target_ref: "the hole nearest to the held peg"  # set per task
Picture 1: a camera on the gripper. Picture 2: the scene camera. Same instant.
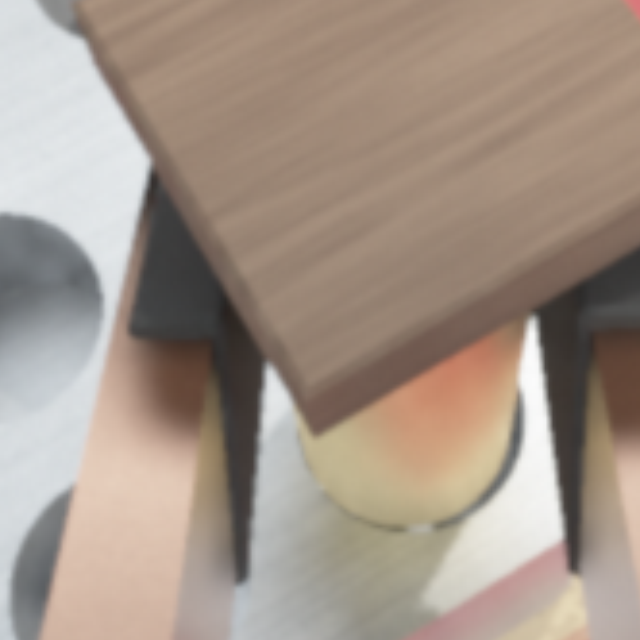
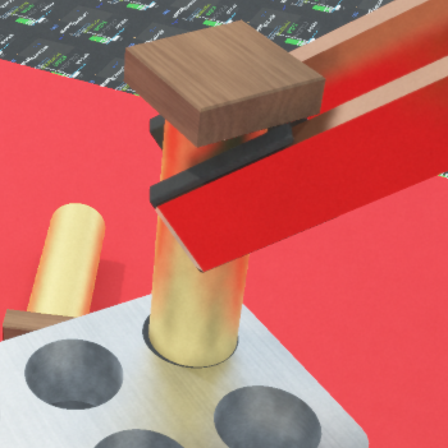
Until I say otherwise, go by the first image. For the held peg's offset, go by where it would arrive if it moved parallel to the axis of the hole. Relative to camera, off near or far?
Near
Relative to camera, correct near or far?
Far
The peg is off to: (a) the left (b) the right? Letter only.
a
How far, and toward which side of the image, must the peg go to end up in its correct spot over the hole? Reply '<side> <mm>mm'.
right 1mm
